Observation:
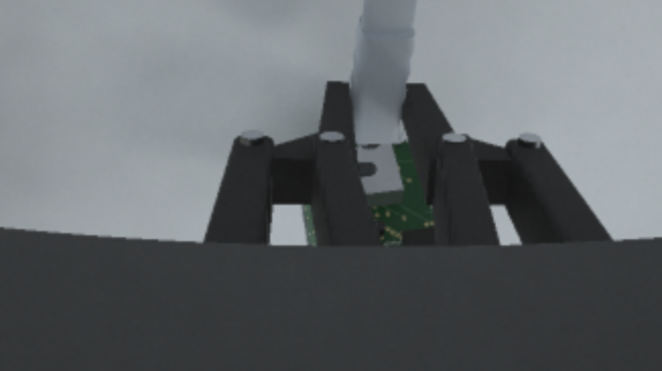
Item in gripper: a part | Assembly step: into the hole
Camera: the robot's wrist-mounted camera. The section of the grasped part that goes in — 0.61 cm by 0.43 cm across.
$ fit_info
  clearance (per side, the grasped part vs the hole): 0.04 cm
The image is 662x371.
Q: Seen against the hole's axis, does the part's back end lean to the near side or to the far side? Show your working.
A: Tip at x=369, y=145
30 mm back along its center line: x=382, y=54
If it were straight, that would be at x=375, y=62
The difference has a component of 9.7 px to the far side
At about 2.96 px/mm, that's 9.7 / 2.96 = 3.3 mm
Its back end leans asin(3.3 / 30) = 6° that way, so its tip points to the near side
Final answer: far side
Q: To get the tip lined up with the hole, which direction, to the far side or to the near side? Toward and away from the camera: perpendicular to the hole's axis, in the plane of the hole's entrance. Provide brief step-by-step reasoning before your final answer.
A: Tip at x=369, y=145, hole at x=364, y=169
Gap along the axis ≈ 15.7 mm
Pushed straight in, it lands at x=366, y=180
Its miss has a component of 11.3 px to the near side
Scale that way ≈ 2.85 px/mm
Offset = 11.3 / 2.85 = 4.0 mm
Final answer: far side
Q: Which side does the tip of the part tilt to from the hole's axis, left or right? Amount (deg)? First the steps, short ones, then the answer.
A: Tip at x=369, y=145
30 mm back along its center line: x=382, y=54
If it were straight, that would be at x=375, y=62
The difference has a component of 6.6 px right
At about 4.28 px/mm, that's 6.6 / 4.28 = 1.5 mm
Its back end leans asin(1.5 / 30) = 3° that way, so its tip points left
Final answer: left, 3 deg
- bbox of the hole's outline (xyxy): [352, 161, 377, 177]
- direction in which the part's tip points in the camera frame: [-0.07, 0.81, 0.58]
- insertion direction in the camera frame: [-0.01, 0.74, 0.67]
